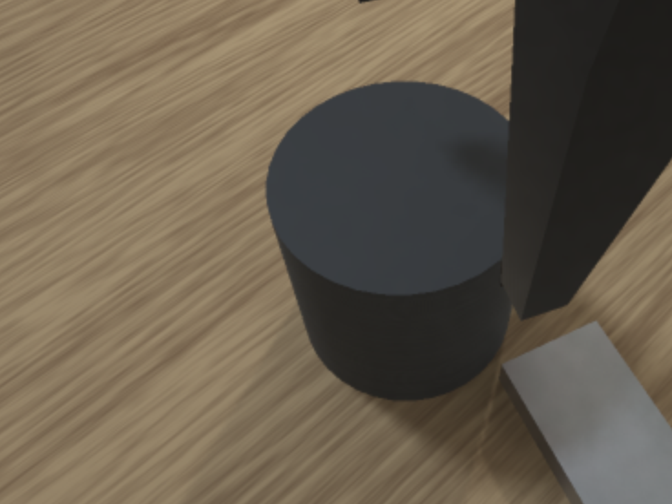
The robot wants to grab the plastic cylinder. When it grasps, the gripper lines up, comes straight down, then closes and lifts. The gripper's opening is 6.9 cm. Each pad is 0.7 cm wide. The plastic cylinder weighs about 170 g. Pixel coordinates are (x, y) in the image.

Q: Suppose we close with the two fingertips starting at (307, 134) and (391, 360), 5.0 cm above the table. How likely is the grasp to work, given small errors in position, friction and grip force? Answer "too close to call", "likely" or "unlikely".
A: too close to call
